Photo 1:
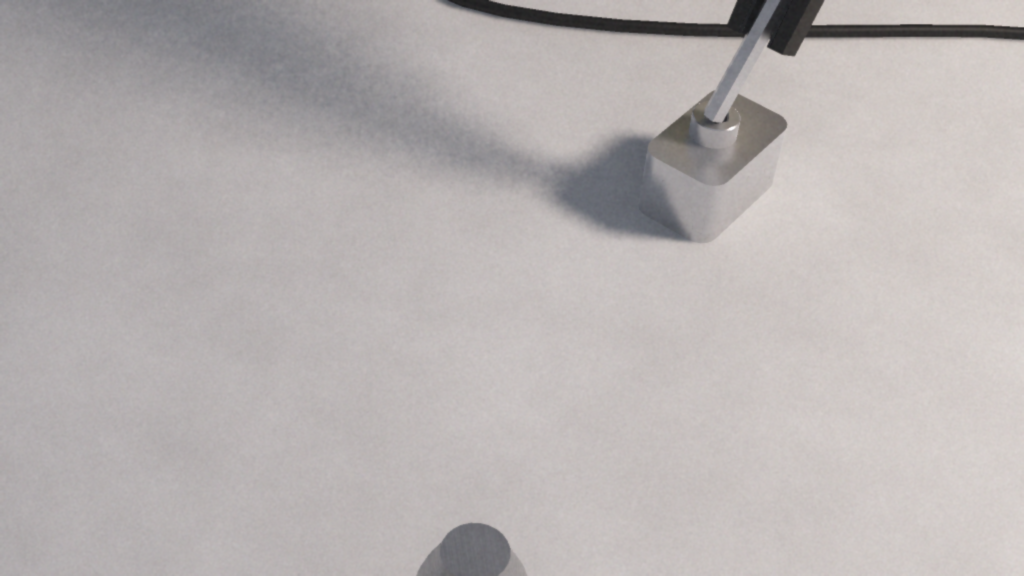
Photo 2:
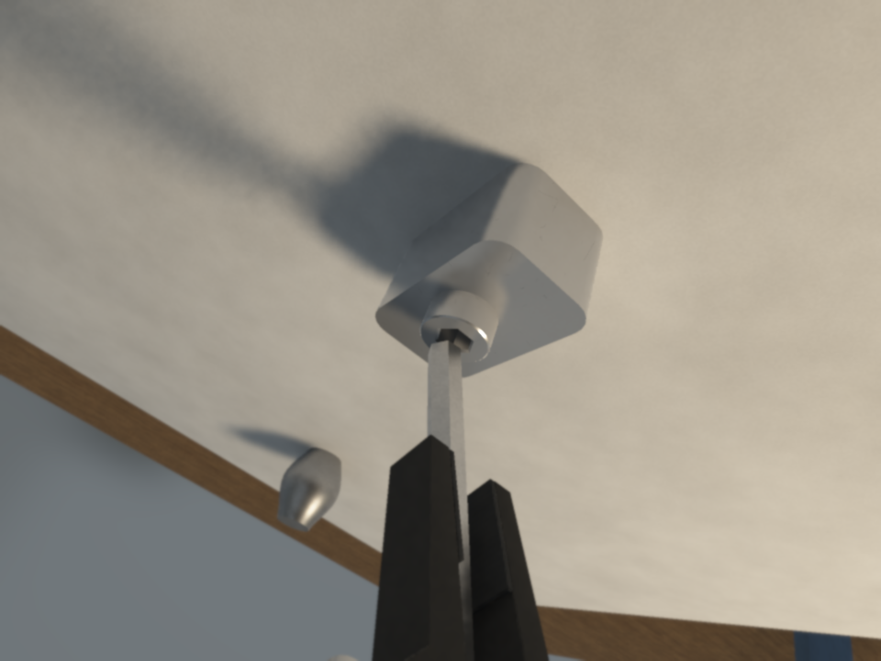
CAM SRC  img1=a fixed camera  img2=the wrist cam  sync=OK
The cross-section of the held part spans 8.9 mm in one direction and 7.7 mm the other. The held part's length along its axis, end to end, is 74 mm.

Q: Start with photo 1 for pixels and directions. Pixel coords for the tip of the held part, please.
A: [712, 117]

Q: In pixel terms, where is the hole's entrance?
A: [716, 115]

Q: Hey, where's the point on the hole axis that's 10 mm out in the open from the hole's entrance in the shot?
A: [720, 94]

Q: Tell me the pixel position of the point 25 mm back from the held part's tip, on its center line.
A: [742, 64]

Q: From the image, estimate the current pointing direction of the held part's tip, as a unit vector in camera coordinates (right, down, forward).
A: [-0.37, 0.74, 0.57]

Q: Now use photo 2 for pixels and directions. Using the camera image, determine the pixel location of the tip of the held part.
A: [444, 350]

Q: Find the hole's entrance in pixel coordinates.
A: [453, 340]

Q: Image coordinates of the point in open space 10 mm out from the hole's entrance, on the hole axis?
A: [442, 371]

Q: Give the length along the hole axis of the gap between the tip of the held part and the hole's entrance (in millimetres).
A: 1.4

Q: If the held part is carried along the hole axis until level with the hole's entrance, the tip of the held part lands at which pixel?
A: [445, 346]

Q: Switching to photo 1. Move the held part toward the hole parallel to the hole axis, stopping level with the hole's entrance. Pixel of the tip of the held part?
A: [711, 119]

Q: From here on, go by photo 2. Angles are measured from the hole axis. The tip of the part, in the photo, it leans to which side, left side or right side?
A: left

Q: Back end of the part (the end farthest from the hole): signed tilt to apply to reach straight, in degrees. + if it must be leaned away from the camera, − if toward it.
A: 11°

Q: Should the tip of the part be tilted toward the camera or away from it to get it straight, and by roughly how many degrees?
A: Toward the camera, 11°

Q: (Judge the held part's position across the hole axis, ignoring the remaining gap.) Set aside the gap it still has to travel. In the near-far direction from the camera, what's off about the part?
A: It's too far from the camera.

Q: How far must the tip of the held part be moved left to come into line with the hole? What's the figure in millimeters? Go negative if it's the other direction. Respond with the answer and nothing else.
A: -1.5

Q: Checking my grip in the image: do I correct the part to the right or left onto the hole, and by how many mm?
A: Right, 1.5 mm

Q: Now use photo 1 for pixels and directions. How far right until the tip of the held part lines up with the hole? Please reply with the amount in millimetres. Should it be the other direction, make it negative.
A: 1.4

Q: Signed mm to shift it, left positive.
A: -1.4 mm
